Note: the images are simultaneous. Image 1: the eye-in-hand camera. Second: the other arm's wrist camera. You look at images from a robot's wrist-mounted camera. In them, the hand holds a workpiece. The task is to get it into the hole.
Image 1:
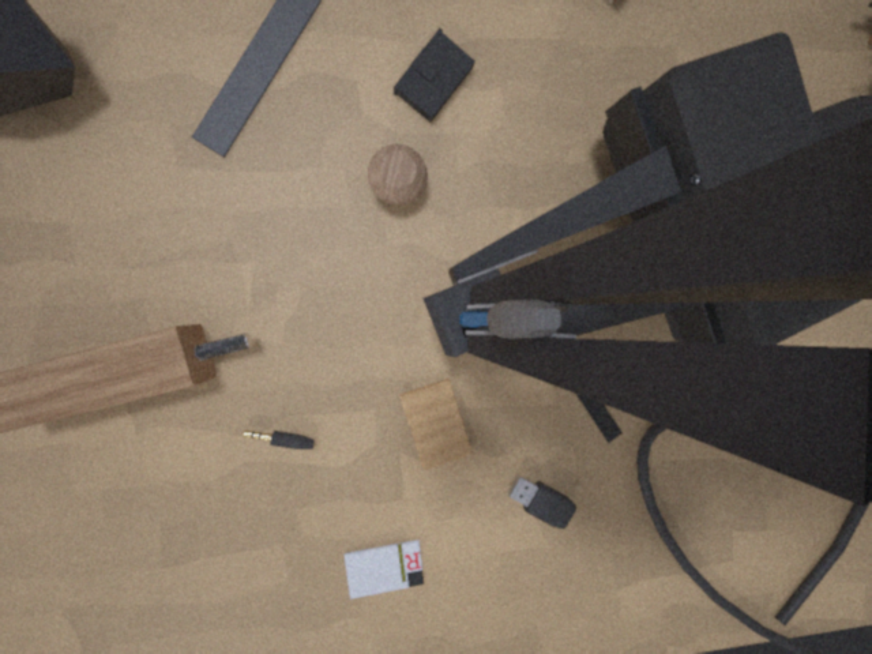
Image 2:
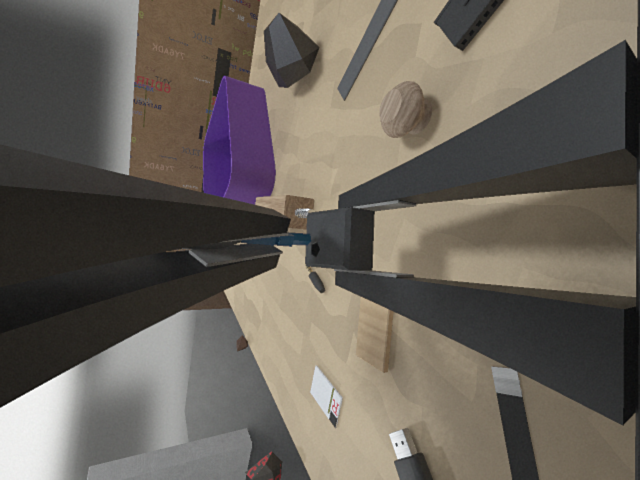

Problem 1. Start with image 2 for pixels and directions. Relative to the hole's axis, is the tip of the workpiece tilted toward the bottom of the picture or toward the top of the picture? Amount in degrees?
Up, 1°
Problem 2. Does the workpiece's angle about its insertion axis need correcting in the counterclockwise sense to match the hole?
Yes.
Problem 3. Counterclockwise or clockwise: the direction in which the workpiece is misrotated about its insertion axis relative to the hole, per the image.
clockwise
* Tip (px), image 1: [465, 319]
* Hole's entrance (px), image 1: [469, 329]
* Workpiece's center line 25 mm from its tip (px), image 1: [489, 319]
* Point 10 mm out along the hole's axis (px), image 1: [478, 329]
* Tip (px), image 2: [308, 239]
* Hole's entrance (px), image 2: [314, 249]
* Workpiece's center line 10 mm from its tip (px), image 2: [289, 238]
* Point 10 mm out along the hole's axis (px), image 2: [296, 248]
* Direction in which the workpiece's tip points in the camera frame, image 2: [0.80, 0.04, 0.60]
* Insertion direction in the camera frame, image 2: [0.78, 0.06, 0.62]
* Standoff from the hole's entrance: 3.4 mm
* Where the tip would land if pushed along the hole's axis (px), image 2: [314, 239]
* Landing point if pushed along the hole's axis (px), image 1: [463, 319]
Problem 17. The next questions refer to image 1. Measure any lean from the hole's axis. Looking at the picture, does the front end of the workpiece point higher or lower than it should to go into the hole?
higher
